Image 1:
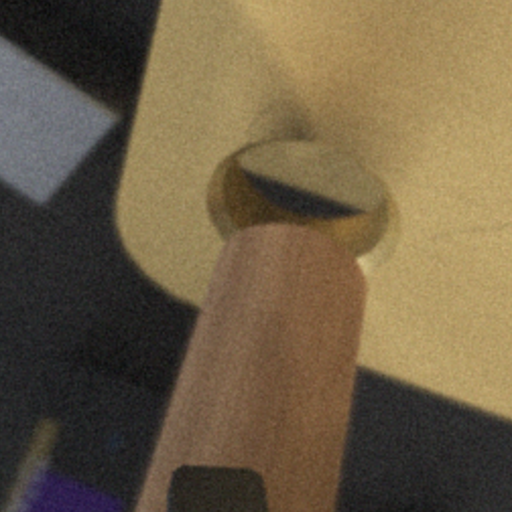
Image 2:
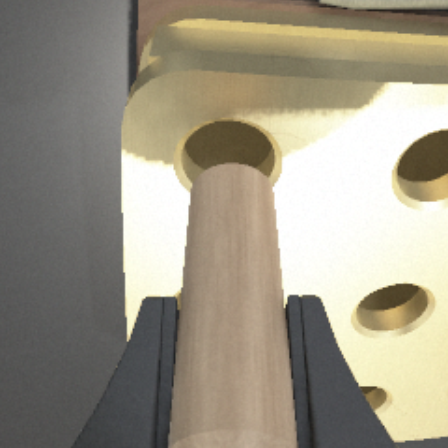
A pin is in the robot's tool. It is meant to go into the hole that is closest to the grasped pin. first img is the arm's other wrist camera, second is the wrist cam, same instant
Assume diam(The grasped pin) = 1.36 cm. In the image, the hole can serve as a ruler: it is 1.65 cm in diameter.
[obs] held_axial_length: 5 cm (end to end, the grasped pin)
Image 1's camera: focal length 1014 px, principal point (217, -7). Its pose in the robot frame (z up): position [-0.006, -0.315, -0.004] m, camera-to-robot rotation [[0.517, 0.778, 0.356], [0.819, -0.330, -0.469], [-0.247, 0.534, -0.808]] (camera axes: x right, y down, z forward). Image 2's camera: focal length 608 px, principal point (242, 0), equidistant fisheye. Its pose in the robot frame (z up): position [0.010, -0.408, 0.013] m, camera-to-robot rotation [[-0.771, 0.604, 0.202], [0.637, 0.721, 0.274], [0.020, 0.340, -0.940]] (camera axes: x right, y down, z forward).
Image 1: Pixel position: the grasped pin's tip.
(295, 264)
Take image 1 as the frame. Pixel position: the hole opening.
(301, 215)
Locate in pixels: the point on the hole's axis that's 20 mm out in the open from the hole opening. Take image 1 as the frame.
(256, 391)
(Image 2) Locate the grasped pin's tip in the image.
(232, 190)
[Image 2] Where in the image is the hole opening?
(228, 164)
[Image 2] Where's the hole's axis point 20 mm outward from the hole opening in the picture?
(228, 242)
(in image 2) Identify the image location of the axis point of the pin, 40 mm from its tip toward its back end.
(232, 397)
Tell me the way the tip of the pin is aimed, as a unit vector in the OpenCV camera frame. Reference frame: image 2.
[-0.01, -0.34, 0.94]
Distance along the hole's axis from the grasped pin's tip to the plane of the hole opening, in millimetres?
6.7 mm
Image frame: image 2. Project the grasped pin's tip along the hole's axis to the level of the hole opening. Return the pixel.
(231, 166)
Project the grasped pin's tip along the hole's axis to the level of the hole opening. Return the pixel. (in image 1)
(308, 211)
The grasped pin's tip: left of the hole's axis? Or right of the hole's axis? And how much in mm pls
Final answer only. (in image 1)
Right, 0.5 mm
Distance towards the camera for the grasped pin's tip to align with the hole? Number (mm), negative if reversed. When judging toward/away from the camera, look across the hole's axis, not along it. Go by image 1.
-0.7
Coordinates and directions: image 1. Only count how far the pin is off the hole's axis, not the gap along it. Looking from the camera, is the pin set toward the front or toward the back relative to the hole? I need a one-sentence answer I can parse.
It is set toward the front.
